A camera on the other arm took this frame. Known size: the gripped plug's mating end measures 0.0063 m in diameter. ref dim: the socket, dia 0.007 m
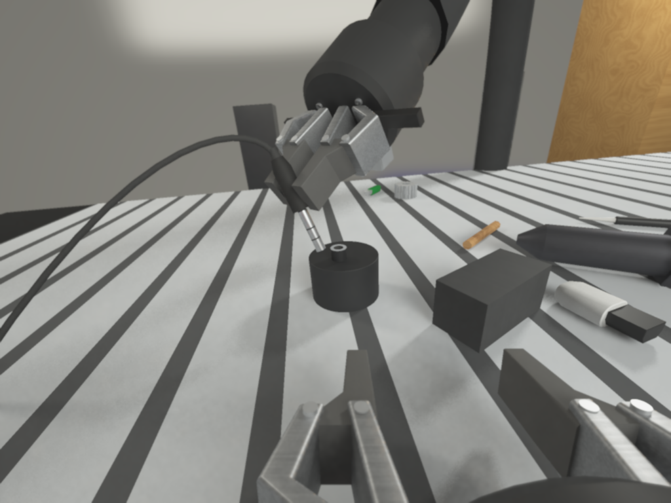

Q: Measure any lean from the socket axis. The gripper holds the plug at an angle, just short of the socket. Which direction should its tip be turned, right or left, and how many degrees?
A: Left, 20 degrees
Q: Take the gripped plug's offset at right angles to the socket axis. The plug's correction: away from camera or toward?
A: Away from the camera.
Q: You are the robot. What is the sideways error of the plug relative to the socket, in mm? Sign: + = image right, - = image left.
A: -11.4 mm
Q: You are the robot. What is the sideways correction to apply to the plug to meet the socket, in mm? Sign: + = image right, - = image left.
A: +11.4 mm
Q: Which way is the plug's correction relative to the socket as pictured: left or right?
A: Right
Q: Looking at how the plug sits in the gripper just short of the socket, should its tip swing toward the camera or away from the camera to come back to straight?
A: Its tip should swing 9° away from the camera.
